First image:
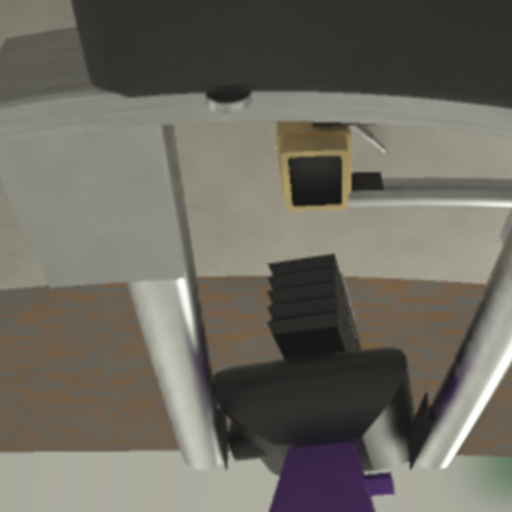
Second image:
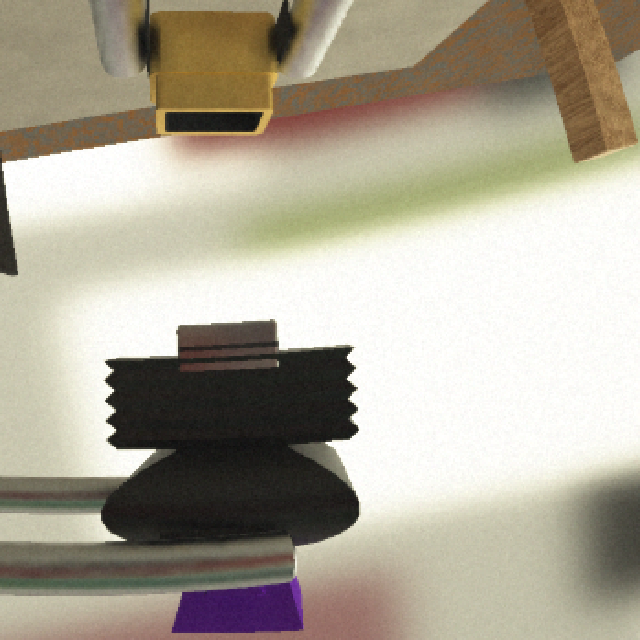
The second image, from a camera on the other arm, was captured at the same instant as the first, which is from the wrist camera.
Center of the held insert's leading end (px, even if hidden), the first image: x=321, y=296
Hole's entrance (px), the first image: x=316, y=181
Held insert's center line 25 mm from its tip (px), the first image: x=324, y=369
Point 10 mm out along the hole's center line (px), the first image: x=316, y=201
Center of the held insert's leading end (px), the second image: x=228, y=322
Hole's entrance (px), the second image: x=212, y=122
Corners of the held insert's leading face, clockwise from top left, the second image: x=178, y=324, x=274, y=319, x=274, y=319, x=187, y=324
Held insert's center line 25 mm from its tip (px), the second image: x=233, y=428
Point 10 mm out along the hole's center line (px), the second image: x=213, y=162
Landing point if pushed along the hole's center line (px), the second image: x=225, y=122
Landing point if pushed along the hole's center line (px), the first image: x=316, y=188

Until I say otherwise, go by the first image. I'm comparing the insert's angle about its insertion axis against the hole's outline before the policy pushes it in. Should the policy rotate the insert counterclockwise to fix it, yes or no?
No.

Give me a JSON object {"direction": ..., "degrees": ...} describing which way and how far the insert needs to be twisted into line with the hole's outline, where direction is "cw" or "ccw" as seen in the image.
{"direction": "cw", "degrees": 10}

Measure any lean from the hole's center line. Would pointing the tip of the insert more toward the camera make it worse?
Yes

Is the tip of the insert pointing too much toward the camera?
Yes

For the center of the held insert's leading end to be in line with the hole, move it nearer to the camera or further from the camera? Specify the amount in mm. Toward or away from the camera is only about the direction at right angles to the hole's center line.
3.1 mm nearer

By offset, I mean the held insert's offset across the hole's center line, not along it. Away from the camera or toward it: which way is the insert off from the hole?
away

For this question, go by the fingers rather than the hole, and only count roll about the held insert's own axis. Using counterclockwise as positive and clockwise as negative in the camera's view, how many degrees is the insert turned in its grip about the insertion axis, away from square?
+15°

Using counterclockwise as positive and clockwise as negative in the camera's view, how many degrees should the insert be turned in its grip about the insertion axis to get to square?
-15°
